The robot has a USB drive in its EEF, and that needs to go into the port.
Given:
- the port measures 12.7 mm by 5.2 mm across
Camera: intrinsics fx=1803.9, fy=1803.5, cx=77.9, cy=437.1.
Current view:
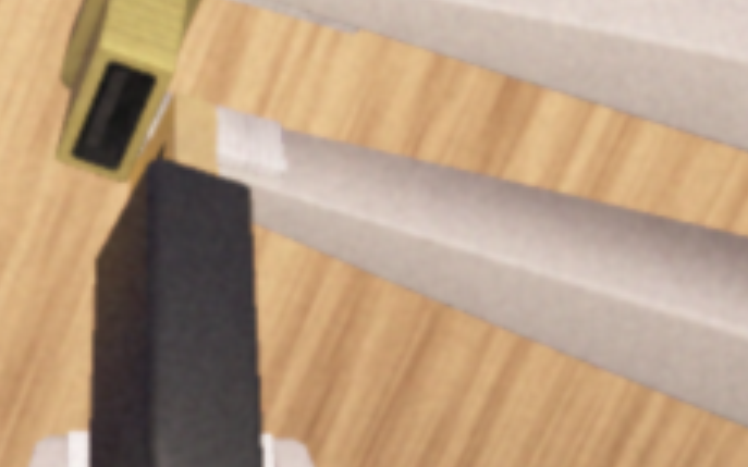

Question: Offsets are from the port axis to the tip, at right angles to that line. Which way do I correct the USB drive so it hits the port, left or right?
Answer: left

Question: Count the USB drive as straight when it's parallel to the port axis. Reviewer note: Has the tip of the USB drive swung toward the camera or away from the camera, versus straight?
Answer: The tip has swung 3° toward the camera.

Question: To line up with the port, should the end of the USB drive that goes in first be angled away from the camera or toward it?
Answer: away

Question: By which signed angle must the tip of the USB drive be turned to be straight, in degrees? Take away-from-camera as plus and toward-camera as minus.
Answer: +3°

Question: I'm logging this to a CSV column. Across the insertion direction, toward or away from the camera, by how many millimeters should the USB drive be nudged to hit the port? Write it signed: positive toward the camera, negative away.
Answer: 1

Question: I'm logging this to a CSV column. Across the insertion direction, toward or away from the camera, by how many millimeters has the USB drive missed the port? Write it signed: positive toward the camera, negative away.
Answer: -1

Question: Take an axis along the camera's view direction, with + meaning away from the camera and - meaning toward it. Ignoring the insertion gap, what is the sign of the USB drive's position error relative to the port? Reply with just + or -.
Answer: +

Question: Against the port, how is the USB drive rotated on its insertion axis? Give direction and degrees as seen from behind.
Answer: Clockwise 4°

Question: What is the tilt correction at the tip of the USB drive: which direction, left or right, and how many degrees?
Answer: Right, 6°

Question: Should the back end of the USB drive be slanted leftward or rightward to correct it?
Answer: It should be slanted leftward.
